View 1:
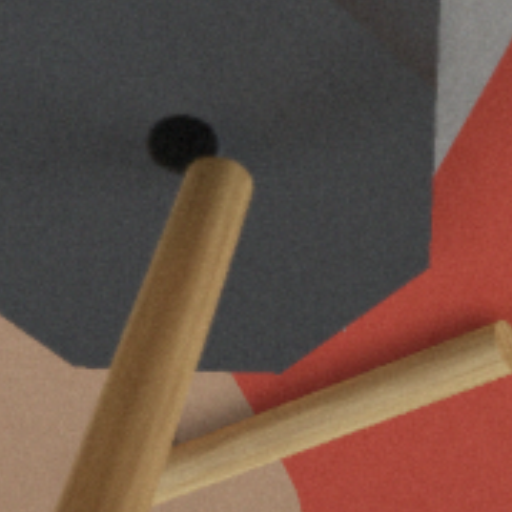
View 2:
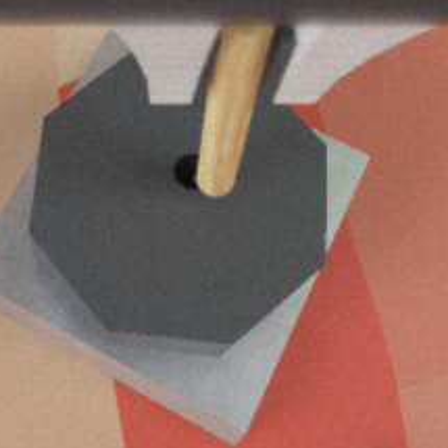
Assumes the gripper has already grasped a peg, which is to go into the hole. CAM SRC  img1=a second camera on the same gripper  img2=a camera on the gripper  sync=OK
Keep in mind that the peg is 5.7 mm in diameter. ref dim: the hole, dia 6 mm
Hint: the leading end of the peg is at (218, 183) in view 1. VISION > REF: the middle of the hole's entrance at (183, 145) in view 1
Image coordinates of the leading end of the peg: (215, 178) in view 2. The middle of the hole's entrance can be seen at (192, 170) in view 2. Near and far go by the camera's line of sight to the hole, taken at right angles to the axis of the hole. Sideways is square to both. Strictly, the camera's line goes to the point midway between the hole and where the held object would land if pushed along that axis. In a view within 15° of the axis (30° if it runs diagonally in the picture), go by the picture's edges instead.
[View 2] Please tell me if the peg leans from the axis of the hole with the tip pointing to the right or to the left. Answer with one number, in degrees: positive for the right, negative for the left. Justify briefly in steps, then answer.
Tip at (215, 178)
50 mm back along its center line: (240, 49)
If it were straight, that would be at (271, 51)
The difference has a component of 29.3 px to the left
At about 9.18 px/mm, that's 29.3 / 9.18 = 3.2 mm
Its rear end leans asin(3.2 / 50) = 4° that way, so its tip points to the right
So: 4
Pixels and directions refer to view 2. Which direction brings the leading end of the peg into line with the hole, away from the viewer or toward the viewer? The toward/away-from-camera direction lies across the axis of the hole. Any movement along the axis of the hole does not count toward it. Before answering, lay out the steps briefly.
View 2: tip at (215, 178), hole at (192, 170)
View 1: tip at (218, 183), hole at (183, 145)
Let g be the gap along the axis, d the offset away from view 2's camera, and s the offset to the right in view 2
s ≈ 3.8 mm
In view 2 it looks 0.0 mm out along the axis: 0.31 g + 0.95 d - 0.04 s = 0.0
In view 1 it looks 2.3 mm out along the axis: 0.64 g - 0.77 d + 0.02 s = 2.3
Solving: g = 2.6 mm, d = -0.7 mm
So: Away
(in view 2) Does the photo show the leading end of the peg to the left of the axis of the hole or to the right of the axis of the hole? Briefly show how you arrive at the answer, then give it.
Tip at (215, 178), hole at (192, 170)
Gap along the axis ≈ 2.7 mm
Pushed straight in, it lands at (213, 183)
Its miss has a component of 23.8 px to the right
Scale that way ≈ 6.33 px/mm
Offset = 23.8 / 6.33 = 3.8 mm
So: Right
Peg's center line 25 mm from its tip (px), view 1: (131, 428)
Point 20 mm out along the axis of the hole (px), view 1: (130, 322)
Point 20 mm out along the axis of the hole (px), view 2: (207, 129)
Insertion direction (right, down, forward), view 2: [0.00, 0.39, 0.92]
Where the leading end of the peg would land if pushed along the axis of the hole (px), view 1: (224, 163)
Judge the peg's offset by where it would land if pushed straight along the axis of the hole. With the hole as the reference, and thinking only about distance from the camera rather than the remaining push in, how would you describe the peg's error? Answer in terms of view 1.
Further from the camera than the target
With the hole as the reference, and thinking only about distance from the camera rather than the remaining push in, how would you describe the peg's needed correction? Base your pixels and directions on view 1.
Closer to the camera
